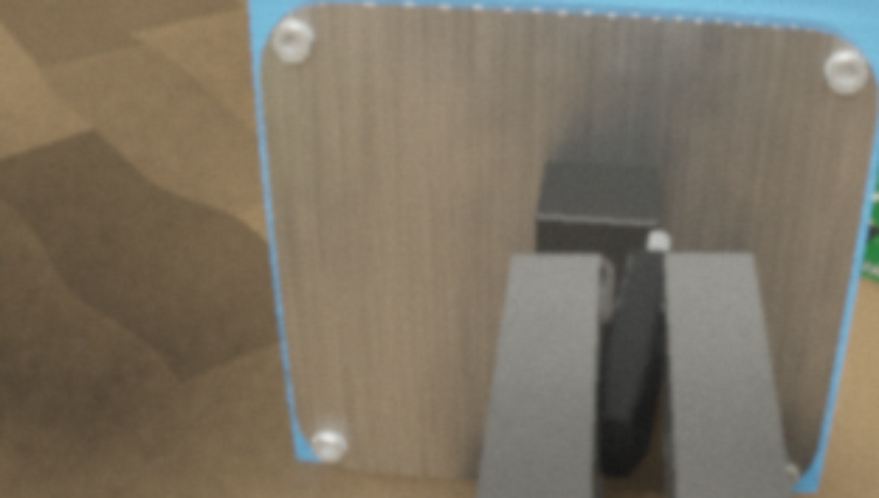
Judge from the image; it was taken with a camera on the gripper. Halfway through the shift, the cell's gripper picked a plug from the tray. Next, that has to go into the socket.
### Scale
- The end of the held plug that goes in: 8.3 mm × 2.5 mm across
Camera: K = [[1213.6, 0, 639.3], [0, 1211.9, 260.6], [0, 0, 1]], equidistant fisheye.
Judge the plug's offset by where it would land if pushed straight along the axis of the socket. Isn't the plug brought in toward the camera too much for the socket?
Yes

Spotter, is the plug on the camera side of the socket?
Yes

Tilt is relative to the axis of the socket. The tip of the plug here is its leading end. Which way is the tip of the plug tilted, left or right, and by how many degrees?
Right, 7 degrees

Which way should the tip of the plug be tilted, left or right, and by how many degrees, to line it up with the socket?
Left, 7 degrees

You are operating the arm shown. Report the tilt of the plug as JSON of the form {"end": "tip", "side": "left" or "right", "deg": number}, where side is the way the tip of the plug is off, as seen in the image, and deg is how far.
{"end": "tip", "side": "right", "deg": 7}

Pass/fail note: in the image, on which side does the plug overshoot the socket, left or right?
Right

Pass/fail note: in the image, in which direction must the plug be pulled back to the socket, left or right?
Left
